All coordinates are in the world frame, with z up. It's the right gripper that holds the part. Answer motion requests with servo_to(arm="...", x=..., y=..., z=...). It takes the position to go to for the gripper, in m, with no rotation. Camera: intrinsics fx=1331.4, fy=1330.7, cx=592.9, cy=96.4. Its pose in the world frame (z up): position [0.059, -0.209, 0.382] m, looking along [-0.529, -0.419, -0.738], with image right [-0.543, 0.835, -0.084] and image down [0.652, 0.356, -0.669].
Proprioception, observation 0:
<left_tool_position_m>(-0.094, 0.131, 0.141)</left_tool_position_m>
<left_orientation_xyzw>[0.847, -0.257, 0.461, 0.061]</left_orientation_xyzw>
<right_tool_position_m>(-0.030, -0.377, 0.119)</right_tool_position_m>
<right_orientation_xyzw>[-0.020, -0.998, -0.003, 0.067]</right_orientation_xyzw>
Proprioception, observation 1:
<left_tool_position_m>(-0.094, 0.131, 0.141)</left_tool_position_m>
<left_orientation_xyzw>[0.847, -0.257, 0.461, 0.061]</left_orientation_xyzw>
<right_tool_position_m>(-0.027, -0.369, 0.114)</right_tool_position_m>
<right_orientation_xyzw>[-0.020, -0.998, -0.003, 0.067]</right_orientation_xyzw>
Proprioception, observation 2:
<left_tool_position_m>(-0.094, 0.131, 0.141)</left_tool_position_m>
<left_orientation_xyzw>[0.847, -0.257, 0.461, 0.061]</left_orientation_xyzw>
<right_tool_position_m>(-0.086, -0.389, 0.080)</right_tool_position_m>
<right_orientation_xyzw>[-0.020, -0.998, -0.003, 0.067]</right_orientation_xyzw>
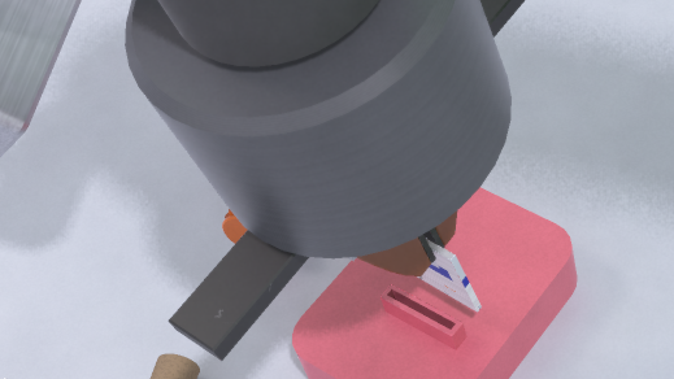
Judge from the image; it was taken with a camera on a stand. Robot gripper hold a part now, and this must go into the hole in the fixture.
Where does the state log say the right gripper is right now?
(-0.086, -0.389, 0.080)
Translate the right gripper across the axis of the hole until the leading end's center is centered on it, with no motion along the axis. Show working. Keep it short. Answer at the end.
Now at (-0.086, -0.389, 0.080)
Move by (0.008, -0.004, 0.000)
x: -0.086 + 0.008 = -0.078
y: -0.389 - 0.004 = -0.393
z: 0.080 + 0.000 = 0.080
So: servo_to(arm="right", x=-0.078, y=-0.393, z=0.080)
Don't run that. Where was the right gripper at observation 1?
(-0.027, -0.369, 0.114)
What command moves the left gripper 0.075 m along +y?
servo_to(arm="left", x=-0.094, y=0.206, z=0.141)
